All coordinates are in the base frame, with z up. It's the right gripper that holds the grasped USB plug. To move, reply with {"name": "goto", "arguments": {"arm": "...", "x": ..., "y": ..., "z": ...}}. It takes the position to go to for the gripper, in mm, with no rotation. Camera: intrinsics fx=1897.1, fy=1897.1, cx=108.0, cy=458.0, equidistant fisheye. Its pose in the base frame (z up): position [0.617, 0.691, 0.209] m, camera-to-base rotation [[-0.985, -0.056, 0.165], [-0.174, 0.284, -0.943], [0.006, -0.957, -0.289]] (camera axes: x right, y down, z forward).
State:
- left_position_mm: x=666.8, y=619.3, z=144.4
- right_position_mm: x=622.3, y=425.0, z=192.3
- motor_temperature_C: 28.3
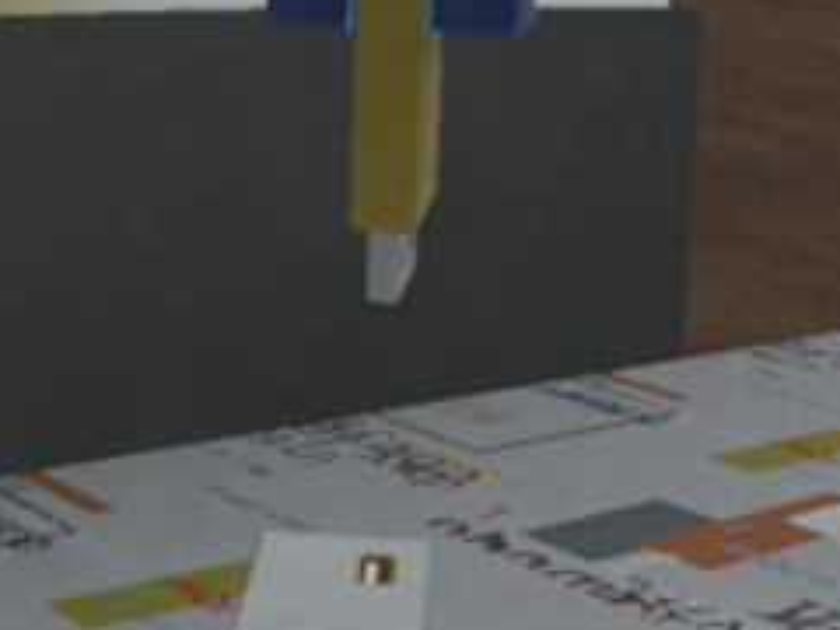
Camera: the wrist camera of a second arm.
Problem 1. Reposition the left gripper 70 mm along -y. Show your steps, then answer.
Now at x=666.8, y=619.3, z=144.4
Move by x=0.0, y=-70.0, z=0.0
x: 666.8 + 0.0 = 666.8
y: 619.3 - 70.0 = 549.3
z: 144.4 + 0.0 = 144.4
Answer: {"name": "goto", "arguments": {"arm": "left", "x": 666.8, "y": 549.3, "z": 144.4}}
